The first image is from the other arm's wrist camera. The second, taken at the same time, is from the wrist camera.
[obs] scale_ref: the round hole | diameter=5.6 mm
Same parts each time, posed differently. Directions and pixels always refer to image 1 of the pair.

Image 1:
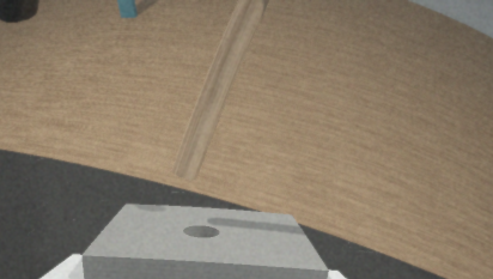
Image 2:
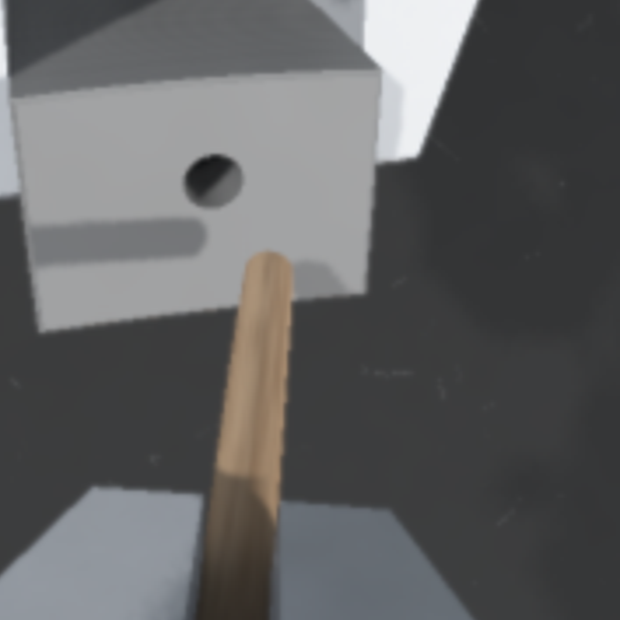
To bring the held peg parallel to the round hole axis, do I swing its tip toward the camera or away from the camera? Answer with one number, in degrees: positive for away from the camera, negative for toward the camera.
-3
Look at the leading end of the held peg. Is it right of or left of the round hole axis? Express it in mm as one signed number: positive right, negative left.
-3
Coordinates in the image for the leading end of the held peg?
(184, 175)
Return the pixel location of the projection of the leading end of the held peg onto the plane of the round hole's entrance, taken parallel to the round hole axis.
(181, 218)

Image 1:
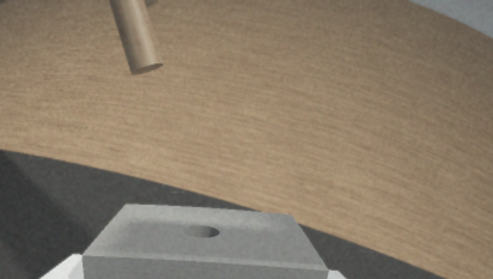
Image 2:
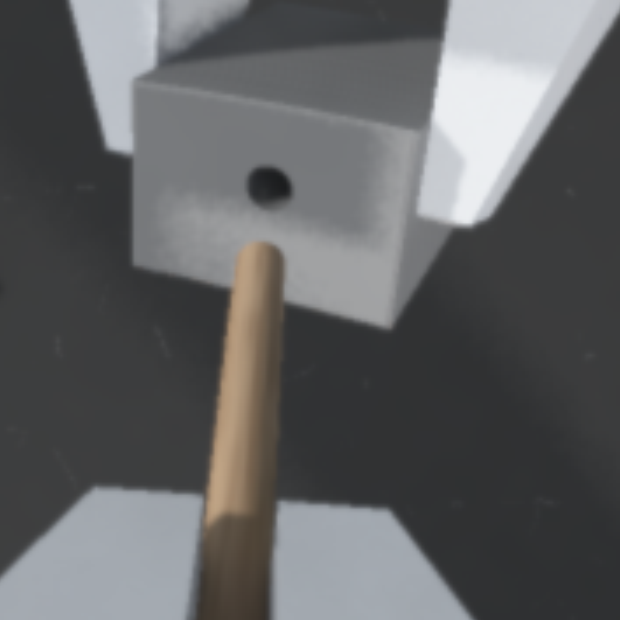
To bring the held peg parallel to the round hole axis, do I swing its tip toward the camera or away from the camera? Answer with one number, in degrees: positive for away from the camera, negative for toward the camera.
4
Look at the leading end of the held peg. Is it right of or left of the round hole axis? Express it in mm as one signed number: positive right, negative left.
-9
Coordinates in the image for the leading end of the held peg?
(147, 69)
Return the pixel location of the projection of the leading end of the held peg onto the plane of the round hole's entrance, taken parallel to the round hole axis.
(142, 236)

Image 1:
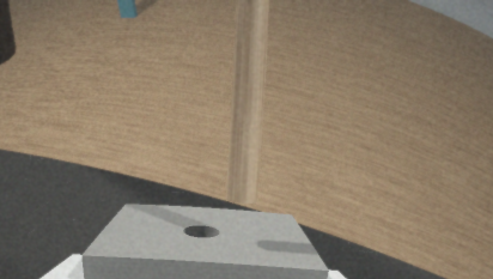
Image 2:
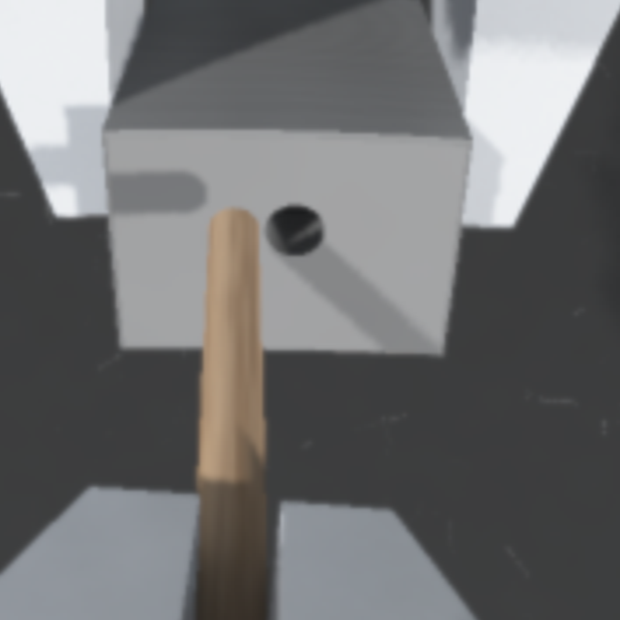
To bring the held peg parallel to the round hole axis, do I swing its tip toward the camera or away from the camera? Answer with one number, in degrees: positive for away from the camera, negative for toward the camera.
3
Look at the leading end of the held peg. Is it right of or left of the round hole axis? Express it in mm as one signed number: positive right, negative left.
6
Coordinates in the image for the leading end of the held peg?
(241, 200)
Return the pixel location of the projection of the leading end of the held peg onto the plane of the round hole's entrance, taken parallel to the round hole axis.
(237, 242)
